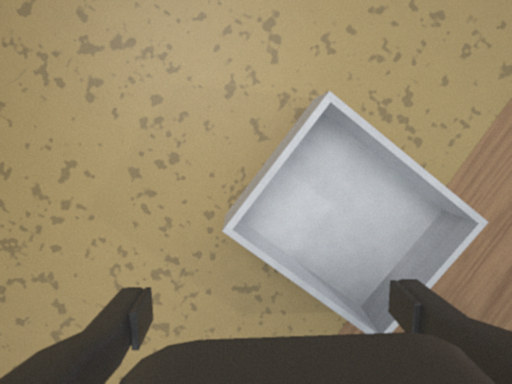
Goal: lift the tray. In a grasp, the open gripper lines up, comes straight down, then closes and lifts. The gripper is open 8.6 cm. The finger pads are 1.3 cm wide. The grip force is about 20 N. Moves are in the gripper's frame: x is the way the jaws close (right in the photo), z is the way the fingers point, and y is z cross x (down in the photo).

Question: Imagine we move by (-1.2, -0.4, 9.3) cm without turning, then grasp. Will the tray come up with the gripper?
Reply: Yes

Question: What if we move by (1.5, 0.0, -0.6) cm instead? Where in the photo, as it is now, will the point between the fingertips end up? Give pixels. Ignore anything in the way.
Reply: (317, 306)

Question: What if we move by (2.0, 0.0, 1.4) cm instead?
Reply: (317, 280)

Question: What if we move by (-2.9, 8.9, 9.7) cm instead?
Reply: (218, 352)

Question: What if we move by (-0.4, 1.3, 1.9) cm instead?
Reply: (258, 307)

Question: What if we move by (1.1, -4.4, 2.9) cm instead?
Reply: (291, 171)

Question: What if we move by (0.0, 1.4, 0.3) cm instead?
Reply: (271, 329)

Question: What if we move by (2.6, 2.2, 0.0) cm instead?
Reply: (342, 352)
